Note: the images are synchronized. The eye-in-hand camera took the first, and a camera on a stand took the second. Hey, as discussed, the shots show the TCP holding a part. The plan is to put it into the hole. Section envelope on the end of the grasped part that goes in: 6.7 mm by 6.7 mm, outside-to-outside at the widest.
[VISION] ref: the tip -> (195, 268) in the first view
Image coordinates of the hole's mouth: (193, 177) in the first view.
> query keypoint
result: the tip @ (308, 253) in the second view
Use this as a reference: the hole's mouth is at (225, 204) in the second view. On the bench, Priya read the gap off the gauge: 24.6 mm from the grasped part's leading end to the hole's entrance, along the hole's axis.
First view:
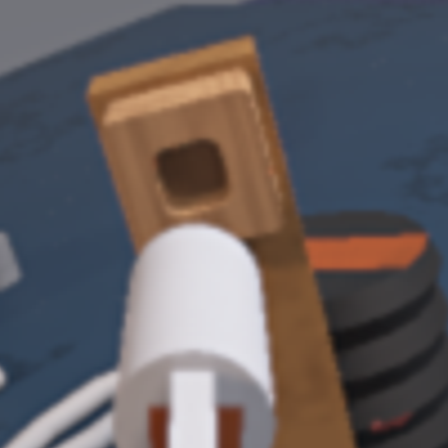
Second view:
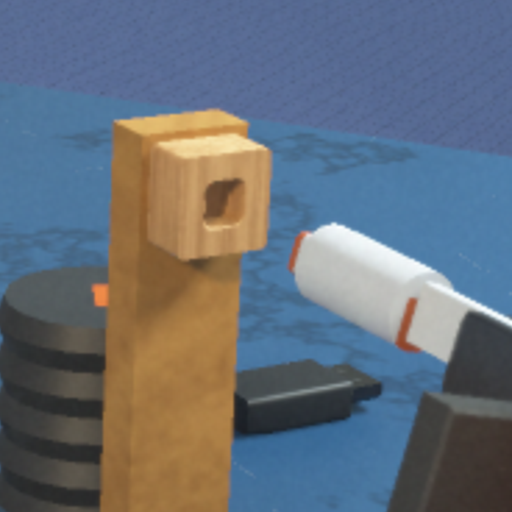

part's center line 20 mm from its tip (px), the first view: (194, 364)
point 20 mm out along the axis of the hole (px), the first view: (191, 239)
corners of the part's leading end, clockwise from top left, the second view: (296, 230), (331, 236), (319, 276), (285, 271)
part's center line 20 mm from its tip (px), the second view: (382, 291)
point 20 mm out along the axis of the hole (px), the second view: (292, 237)
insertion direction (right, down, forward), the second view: [-0.49, -0.32, 0.81]
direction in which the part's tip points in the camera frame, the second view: [-0.49, -0.32, 0.81]
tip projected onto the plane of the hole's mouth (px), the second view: (224, 212)
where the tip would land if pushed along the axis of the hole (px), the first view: (196, 188)
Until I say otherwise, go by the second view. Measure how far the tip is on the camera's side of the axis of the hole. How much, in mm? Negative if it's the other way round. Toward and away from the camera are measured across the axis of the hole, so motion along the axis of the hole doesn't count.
-0.7
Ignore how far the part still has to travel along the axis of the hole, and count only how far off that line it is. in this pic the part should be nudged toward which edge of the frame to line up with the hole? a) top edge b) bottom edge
a
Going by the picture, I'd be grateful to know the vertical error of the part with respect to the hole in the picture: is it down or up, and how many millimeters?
Down, 1.2 mm
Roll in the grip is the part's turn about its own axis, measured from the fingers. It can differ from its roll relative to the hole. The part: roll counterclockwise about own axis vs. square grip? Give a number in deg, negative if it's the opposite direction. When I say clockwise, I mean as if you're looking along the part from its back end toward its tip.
0
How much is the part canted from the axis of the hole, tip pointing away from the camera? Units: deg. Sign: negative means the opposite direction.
0
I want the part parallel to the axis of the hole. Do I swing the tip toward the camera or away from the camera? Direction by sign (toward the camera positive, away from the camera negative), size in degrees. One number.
0
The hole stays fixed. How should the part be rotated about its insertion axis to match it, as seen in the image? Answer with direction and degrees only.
counterclockwise 15 degrees
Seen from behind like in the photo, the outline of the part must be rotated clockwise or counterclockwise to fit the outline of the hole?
counterclockwise
